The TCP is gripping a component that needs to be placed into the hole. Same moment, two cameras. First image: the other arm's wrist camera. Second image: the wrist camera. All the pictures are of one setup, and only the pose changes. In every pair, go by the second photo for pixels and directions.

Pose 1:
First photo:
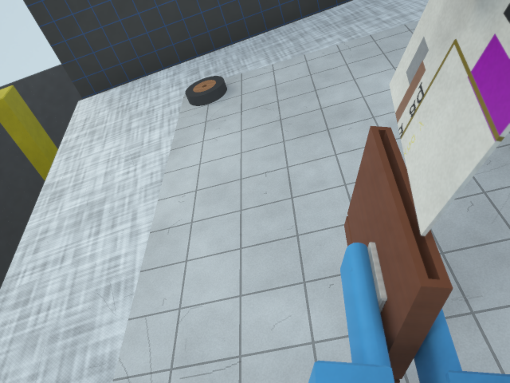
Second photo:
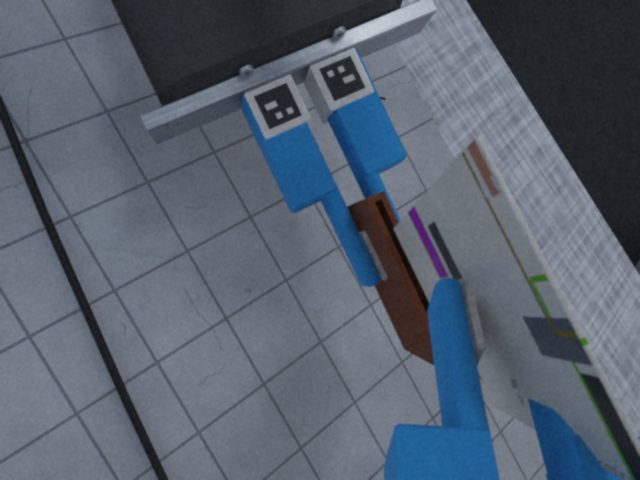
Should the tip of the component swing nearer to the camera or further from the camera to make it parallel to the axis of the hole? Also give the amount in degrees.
11 degrees nearer
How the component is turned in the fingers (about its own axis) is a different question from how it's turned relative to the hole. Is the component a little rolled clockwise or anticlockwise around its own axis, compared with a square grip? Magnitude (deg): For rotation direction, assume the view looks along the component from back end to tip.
28 degrees anticlockwise
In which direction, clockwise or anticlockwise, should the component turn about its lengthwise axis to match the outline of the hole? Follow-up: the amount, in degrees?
1 degree anticlockwise
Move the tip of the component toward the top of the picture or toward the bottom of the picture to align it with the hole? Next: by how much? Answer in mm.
7.0 mm up
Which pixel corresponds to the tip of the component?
(434, 309)
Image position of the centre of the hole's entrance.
(416, 282)

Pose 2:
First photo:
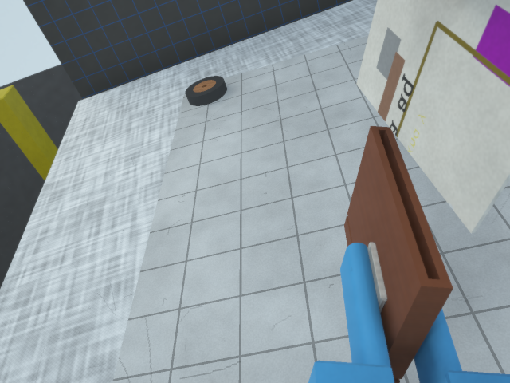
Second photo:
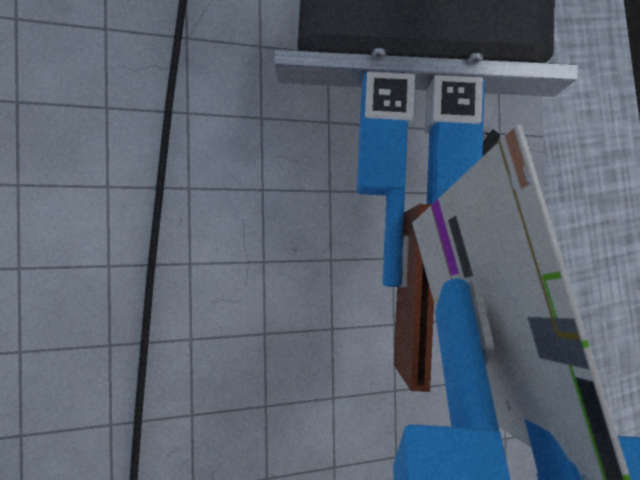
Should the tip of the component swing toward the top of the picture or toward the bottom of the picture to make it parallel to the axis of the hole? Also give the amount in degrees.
5 degrees up
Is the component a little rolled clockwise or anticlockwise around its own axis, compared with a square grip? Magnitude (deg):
17 degrees anticlockwise
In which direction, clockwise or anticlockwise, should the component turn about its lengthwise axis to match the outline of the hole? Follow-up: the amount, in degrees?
17 degrees clockwise
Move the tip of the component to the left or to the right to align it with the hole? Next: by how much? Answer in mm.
1.7 mm left
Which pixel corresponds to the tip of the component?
(437, 310)
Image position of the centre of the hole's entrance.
(424, 297)

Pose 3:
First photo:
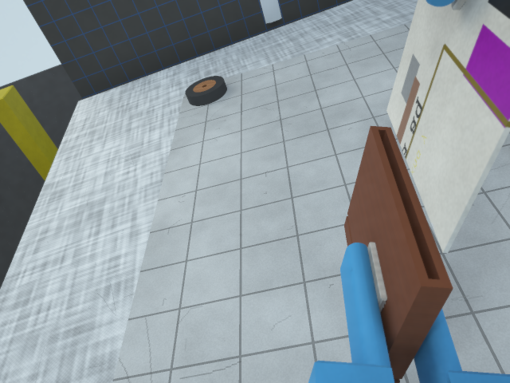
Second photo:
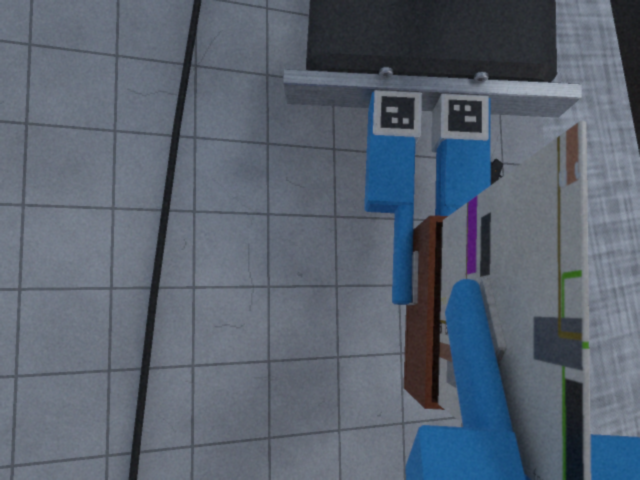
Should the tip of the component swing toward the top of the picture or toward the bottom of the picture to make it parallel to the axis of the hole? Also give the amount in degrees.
0 degrees
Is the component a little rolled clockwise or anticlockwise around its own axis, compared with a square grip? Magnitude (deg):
0 degrees
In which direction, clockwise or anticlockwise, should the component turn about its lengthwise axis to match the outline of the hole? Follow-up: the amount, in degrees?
0 degrees
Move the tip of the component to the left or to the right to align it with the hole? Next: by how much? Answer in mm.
0.0 mm
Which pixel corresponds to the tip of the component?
(442, 310)
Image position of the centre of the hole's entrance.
(437, 310)

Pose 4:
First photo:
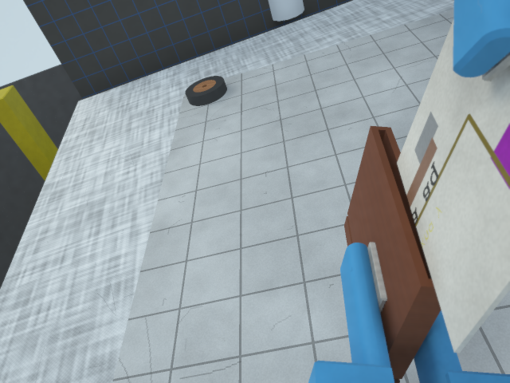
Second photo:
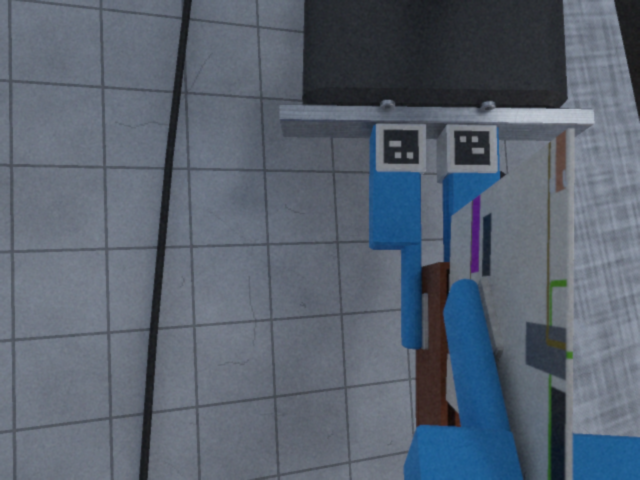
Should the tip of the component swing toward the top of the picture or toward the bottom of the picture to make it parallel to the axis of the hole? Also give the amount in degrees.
0 degrees
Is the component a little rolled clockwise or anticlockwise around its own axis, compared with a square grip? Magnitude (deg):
0 degrees
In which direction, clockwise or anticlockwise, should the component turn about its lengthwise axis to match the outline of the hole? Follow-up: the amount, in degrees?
2 degrees anticlockwise
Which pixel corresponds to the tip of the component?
(450, 306)
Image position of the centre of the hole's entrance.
(450, 362)

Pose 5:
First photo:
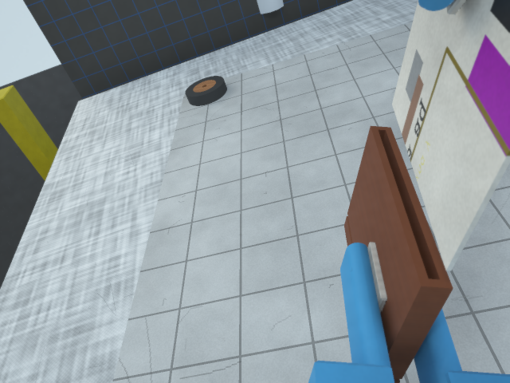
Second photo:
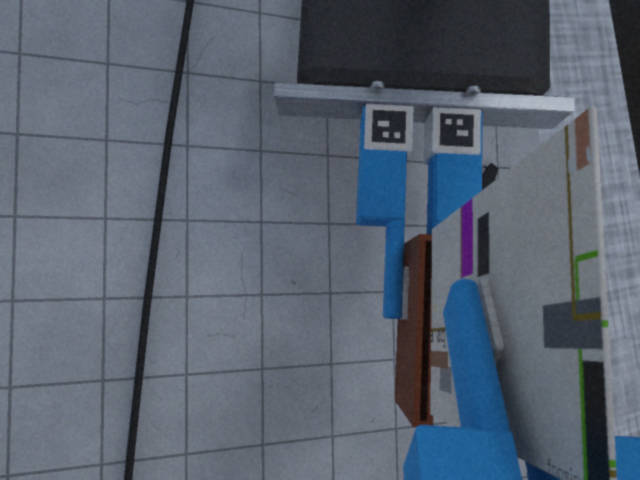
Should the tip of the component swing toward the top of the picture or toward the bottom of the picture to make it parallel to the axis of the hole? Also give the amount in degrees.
5 degrees up
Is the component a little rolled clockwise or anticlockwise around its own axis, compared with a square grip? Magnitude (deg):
0 degrees
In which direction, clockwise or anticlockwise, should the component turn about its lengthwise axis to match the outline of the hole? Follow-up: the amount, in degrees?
0 degrees
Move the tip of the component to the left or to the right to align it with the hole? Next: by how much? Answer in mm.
0.4 mm left
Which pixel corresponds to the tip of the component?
(432, 318)
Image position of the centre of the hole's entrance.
(426, 329)
